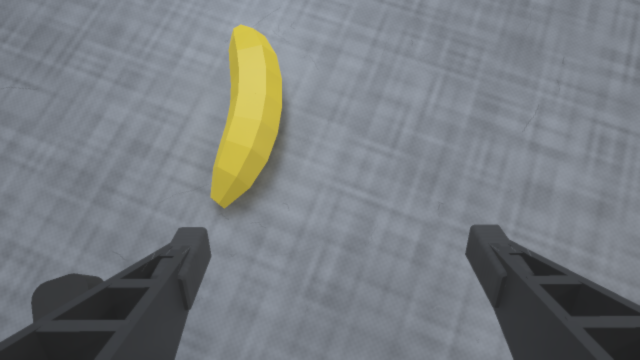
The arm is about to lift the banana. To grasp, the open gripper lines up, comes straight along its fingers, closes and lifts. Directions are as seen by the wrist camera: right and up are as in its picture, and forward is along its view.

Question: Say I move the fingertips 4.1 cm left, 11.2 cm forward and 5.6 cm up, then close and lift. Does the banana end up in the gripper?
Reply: Yes.

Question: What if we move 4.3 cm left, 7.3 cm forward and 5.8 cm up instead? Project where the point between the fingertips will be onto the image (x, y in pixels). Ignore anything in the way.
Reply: [229, 80]
